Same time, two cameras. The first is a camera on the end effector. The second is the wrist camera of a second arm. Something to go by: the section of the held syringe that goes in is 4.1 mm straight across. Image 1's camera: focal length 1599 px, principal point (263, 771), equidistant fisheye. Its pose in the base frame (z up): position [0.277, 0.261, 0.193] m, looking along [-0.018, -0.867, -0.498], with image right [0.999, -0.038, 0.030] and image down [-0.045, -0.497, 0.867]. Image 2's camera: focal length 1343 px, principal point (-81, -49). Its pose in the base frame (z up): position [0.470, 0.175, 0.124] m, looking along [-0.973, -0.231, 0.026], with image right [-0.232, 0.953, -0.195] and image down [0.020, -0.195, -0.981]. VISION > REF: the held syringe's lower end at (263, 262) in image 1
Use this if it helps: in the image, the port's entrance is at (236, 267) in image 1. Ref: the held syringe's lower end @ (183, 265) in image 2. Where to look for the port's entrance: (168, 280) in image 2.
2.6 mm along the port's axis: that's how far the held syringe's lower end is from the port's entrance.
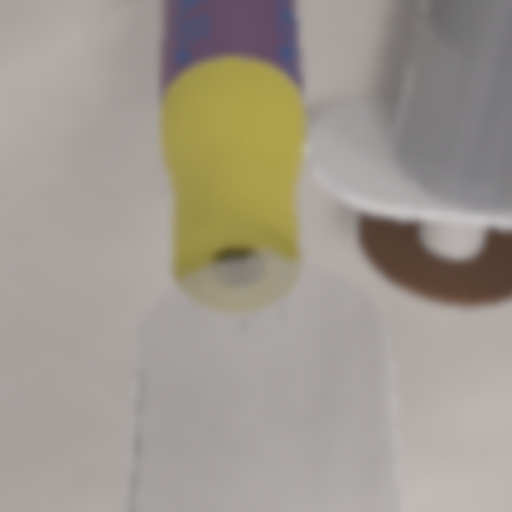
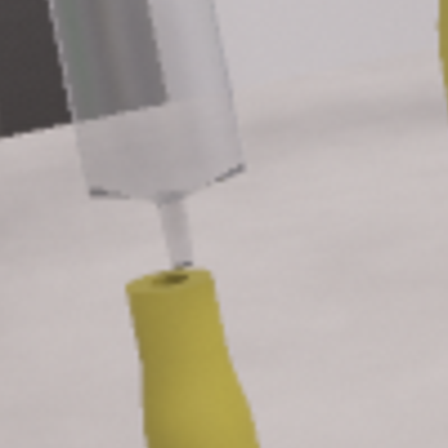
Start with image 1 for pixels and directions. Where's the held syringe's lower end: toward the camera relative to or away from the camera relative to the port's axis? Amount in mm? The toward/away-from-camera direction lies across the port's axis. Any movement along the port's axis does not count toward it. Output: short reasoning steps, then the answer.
Image 1: leading end at (263, 262), port at (236, 267)
Image 2: leading end at (183, 265), port at (168, 280)
Let g be the gap along the axis, d the offset away from image 1's camera, and s the offset to the right in image 1
s ≈ 2.6 mm
In image 1 it looks -0.4 mm out along the axis: 0.67 g + 0.74 d - 0.01 s = -0.4
In image 2 it looks 1.8 mm out along the axis: 0.97 g + 0.03 d - 0.24 s = 1.8
Solving: g = 2.6 mm, d = -2.8 mm
=> Toward, 2.8 mm
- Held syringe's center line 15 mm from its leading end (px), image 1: (263, 371)
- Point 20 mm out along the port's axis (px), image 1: (241, 413)
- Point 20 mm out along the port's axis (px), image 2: (141, 146)
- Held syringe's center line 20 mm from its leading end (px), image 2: (156, 128)
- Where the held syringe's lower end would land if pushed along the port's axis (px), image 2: (187, 282)
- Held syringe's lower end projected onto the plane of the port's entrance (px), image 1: (263, 245)

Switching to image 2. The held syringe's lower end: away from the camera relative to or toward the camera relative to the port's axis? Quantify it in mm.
Toward, 2.9 mm

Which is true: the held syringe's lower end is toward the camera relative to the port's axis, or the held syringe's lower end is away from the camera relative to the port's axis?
Toward
